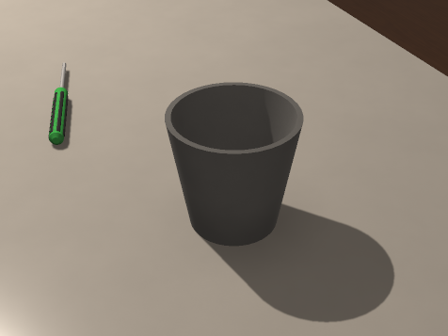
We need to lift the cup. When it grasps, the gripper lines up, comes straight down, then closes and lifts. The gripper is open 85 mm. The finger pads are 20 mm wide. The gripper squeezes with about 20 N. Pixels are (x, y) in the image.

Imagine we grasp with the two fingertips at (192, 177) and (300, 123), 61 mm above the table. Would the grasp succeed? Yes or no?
Yes
